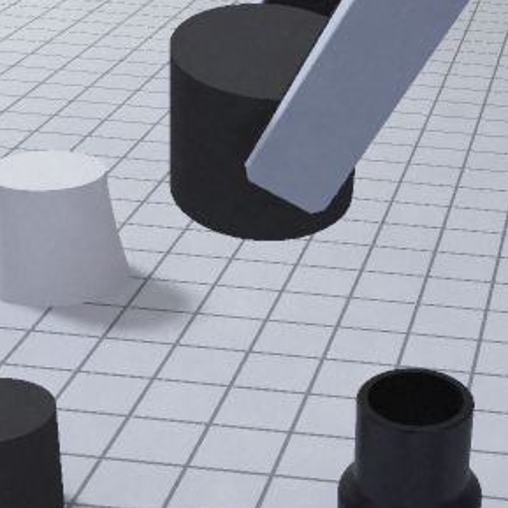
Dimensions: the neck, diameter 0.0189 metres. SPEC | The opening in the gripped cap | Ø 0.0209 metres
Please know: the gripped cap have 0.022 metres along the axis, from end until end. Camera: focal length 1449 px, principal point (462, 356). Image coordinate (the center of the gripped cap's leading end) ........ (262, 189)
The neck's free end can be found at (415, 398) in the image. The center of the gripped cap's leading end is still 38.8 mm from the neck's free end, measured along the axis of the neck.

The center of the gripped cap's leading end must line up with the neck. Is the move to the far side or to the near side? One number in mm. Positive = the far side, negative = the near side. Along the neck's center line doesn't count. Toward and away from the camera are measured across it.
6.0
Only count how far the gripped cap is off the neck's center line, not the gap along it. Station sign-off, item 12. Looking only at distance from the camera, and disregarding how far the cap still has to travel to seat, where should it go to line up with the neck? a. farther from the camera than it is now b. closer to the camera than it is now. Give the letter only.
a
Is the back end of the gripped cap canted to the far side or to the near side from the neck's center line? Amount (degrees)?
8.3° to the near side
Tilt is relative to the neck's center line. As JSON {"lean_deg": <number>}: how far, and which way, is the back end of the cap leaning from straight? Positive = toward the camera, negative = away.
{"lean_deg": 8.3}
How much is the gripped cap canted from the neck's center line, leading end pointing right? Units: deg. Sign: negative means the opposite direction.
-3.1
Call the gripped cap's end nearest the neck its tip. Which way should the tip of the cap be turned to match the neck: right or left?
Right
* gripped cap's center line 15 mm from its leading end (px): (266, 96)
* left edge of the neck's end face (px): (356, 396)
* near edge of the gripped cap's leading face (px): (255, 241)
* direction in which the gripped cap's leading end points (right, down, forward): [-0.13, 0.76, 0.64]
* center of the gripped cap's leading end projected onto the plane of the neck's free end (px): (263, 416)
